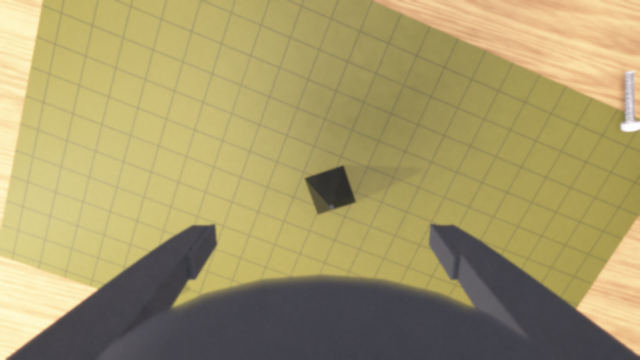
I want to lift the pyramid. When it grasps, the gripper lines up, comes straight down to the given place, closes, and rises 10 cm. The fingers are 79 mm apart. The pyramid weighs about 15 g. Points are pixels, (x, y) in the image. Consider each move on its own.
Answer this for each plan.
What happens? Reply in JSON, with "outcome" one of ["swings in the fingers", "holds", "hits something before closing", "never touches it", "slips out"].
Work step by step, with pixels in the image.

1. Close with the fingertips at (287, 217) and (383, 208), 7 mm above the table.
Way in: clear.
The fingers overlap it by 8 mm from their tips.
They meet a corner or a slope.
That's too steep for friction to hold.
Answer: {"outcome": "slips out"}

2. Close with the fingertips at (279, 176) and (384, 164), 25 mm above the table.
Way in: clear.
Between the pads: nothing. They close 10 mm to the side of it.
Answer: {"outcome": "never touches it"}

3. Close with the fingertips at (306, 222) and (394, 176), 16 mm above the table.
Way in: clear.
The fingers overlap it by 17 mm from their tips.
Width at the pads: 21 mm
Once gripped, the pads press on it about 20° from head-on.
Weight: about 15 g
Center of mass: (330, 194), 8 mm horizontally from the middle of where it's gripped
The pads can hold that.
Answer: {"outcome": "holds"}

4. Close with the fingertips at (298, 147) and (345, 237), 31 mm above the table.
Way in: clear.
The fingers overlap it by 10 mm from their tips.
Width at the pads: 10 mm
Once gripped, the pads press on it about 20° from head-on.
Weight: about 15 g
Center of mass: (330, 194), 2 mm horizontally from the middle of where it's gripped
The pads can hold that.
Answer: {"outcome": "holds"}

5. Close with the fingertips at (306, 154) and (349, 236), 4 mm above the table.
Way in: clear.
The fingers overlap it by 37 mm from their tips.
Width at the pads: 31 mm
Once gripped, the pads press on it about 20° from head-on.
Weight: about 15 g
Center of mass: (330, 194), 3 mm horizontally from the middle of where it's gripped
The pads can hold that.
Answer: {"outcome": "holds"}

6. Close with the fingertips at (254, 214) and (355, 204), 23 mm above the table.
Way in: clear.
The fingers overlap it by 17 mm from their tips.
Width at the pads: 15 mm
Once gripped, the pads press on it about 20° from head-on.
Weight: about 15 g
Center of mass: (330, 194), 5 mm horizontally from the middle of where it's gripped
The pads can hold that.
Answer: {"outcome": "holds"}
